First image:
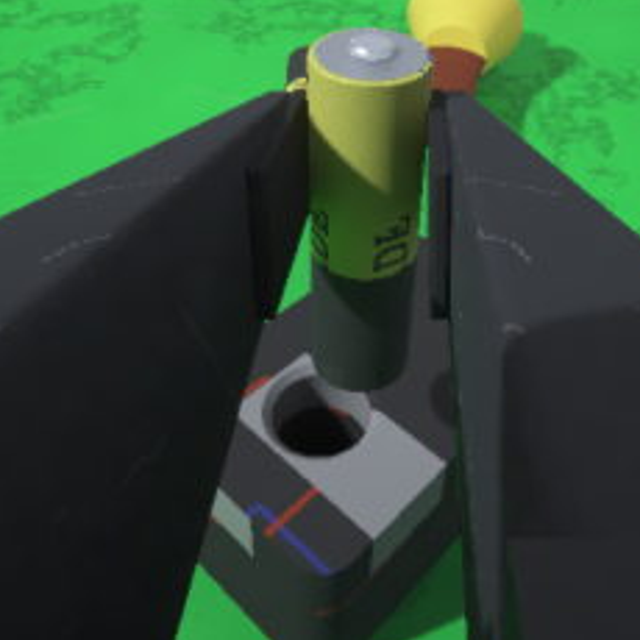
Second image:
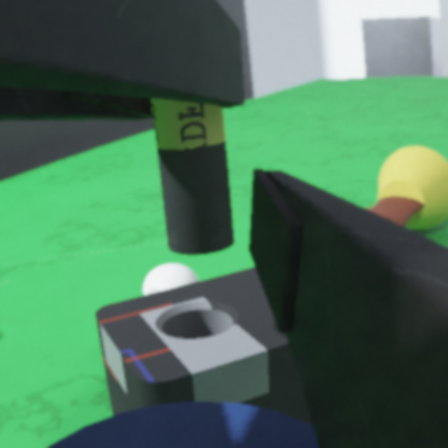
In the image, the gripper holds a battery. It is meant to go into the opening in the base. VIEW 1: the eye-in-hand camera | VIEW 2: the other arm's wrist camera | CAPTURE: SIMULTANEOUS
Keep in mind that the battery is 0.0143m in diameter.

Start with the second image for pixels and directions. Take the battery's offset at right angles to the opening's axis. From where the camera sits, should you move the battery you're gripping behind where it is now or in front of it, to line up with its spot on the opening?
Behind
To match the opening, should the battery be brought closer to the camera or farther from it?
Farther
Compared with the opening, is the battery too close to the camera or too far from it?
Too close
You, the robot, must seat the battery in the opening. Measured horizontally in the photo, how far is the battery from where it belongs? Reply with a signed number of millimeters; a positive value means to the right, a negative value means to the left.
+2.6 mm
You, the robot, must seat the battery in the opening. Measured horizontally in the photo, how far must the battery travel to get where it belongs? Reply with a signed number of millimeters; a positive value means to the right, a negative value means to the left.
-2.6 mm
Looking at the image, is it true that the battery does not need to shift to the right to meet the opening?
Yes
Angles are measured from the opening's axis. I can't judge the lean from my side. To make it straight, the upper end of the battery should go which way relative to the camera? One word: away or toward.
toward
